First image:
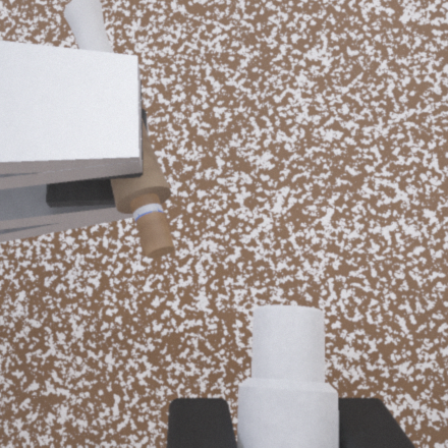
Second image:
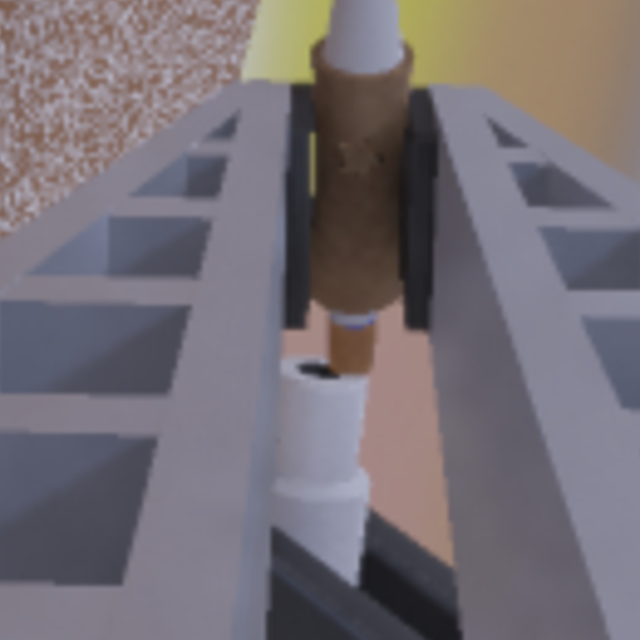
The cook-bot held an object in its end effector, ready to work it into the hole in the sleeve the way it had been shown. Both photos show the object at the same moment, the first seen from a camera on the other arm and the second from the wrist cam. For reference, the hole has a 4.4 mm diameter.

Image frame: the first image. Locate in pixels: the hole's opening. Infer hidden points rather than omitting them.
x=288, y=309
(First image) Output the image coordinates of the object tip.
x=160, y=252
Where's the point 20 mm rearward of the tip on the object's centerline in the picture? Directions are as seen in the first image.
x=119, y=122
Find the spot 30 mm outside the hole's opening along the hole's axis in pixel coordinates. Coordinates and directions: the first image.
x=290, y=90
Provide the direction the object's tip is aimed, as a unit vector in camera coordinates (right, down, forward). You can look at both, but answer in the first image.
[0.28, 0.88, -0.38]
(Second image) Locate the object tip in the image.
x=350, y=363
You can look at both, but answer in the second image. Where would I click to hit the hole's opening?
x=320, y=370
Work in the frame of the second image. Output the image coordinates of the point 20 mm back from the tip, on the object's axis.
x=358, y=149
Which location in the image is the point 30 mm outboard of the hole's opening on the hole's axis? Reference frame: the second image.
x=366, y=39
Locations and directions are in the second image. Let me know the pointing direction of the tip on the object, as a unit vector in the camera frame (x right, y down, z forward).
[-0.02, 0.89, 0.45]
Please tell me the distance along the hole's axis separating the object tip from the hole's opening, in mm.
6.1
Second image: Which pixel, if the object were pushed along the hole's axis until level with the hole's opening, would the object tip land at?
x=340, y=435
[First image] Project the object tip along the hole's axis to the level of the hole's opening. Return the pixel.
x=157, y=300
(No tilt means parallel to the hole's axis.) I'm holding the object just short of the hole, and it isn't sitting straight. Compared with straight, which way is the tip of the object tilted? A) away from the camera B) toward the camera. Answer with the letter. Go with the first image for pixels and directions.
B
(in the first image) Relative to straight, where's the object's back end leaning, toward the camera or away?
It's leaning away from the camera.
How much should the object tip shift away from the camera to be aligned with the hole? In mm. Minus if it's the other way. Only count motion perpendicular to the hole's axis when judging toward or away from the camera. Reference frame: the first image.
+2.0
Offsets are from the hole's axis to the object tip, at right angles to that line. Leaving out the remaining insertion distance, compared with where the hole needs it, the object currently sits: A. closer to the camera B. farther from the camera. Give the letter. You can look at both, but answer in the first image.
A
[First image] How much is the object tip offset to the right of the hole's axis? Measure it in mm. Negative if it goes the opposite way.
-16.2
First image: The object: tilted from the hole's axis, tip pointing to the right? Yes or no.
Yes
